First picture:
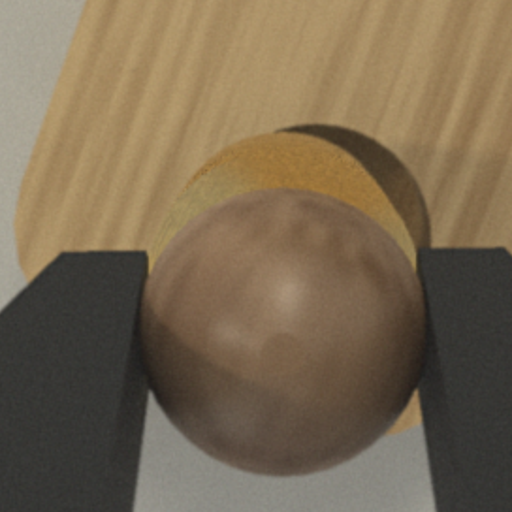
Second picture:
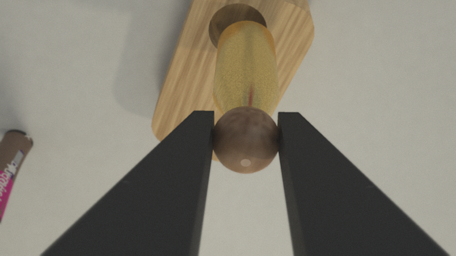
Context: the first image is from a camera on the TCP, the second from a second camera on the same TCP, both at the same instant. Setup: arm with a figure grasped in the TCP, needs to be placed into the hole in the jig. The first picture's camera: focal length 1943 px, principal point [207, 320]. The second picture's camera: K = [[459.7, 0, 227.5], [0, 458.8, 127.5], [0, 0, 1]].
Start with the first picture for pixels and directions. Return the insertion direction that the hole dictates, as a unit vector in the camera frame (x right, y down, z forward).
[0.04, -0.14, 0.99]
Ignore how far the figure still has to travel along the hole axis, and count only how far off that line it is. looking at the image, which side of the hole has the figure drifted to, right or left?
left
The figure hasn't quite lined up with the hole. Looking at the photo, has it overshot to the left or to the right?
It has overshot to the left.
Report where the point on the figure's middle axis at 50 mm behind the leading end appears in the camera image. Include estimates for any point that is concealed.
[282, 331]
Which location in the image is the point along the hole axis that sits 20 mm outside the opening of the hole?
[319, 265]
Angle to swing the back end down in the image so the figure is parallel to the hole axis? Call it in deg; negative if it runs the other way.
0
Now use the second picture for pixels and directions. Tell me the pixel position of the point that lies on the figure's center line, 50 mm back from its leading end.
[245, 139]
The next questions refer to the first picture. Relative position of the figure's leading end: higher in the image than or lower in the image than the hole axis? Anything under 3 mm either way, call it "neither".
neither
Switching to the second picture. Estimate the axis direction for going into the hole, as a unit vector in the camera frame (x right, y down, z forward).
[0.03, -0.62, 0.78]
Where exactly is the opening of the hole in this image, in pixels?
[237, 31]
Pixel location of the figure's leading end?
[246, 46]
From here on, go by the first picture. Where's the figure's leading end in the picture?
[281, 245]
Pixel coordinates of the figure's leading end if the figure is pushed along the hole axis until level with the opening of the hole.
[281, 234]
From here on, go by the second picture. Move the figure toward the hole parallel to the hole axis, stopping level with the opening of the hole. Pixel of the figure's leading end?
[246, 32]
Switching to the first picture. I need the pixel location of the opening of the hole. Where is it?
[315, 239]
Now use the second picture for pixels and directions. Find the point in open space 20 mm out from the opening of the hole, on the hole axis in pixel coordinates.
[236, 59]
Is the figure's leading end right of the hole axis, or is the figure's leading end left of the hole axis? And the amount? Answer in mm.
Right, 3.1 mm
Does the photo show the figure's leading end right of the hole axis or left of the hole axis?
Right
